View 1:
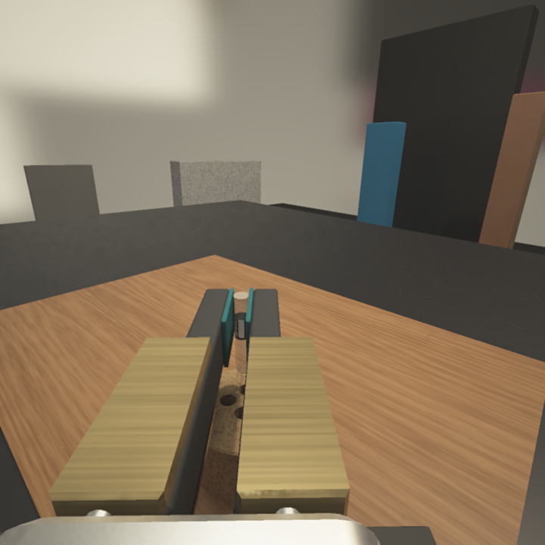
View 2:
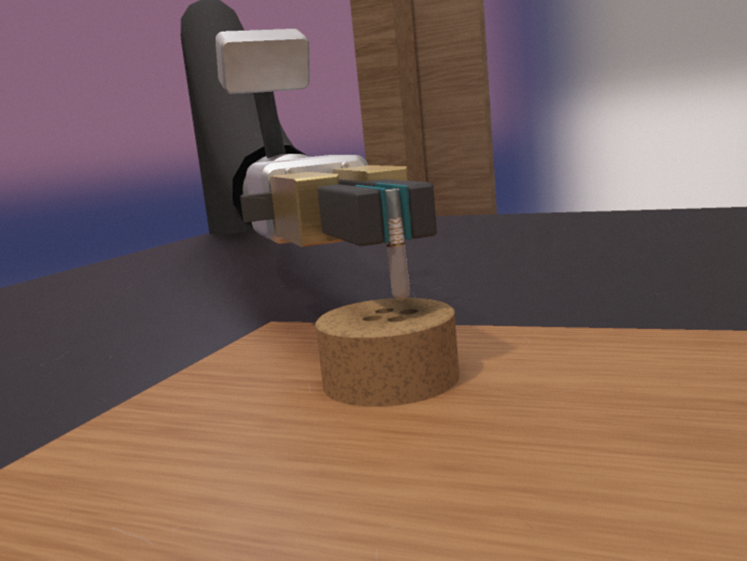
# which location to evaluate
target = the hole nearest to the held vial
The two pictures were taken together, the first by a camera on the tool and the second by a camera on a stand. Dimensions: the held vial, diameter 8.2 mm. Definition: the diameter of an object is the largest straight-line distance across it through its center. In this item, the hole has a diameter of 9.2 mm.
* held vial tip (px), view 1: (243, 371)
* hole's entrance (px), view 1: (246, 389)
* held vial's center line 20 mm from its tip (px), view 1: (242, 342)
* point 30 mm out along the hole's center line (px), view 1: (245, 343)
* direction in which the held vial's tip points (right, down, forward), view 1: [-0.02, 0.92, 0.40]
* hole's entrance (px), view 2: (396, 319)
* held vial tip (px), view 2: (402, 300)
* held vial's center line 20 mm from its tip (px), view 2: (396, 256)
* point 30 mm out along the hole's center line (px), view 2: (390, 254)
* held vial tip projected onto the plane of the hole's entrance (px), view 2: (403, 320)
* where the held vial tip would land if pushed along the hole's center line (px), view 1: (243, 385)
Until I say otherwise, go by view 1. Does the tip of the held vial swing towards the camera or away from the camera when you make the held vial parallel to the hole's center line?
towards
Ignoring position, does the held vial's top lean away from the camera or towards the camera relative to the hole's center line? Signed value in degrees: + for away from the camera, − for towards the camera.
-4
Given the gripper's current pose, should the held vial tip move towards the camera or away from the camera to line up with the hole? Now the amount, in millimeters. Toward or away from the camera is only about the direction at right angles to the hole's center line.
3.7 mm towards
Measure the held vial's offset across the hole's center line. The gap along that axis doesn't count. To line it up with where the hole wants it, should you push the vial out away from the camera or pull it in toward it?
Pull in
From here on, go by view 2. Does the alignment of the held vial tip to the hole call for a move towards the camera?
no
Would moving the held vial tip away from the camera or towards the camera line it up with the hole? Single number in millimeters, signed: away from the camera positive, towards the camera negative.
2.6
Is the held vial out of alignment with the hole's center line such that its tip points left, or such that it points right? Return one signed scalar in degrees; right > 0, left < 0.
1
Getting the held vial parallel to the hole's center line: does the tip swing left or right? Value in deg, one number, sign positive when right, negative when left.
-1
